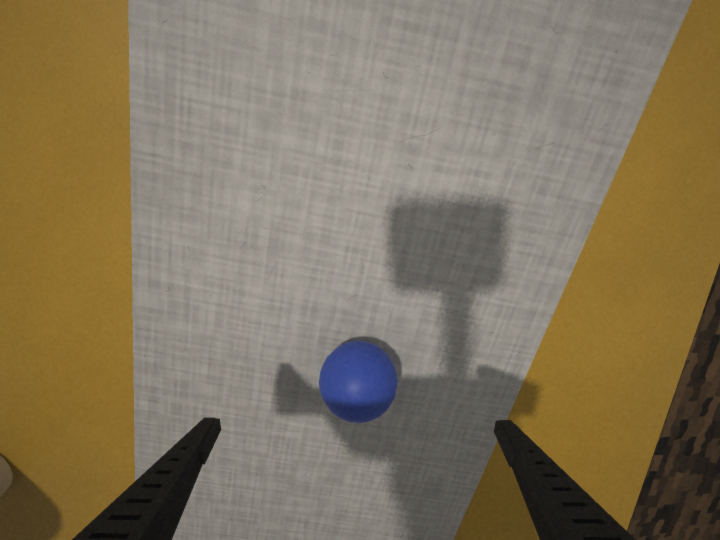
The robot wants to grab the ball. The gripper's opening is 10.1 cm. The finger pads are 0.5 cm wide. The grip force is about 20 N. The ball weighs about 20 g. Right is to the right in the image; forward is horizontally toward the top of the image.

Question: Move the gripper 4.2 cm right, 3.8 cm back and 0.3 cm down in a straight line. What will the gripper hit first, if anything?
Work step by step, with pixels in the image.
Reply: Path of the gripper's tip: (357, 424) to (460, 492)
Height above the table: 6.7 cm to 6.4 cm
Nothing is in the way.
Answer: Nothing
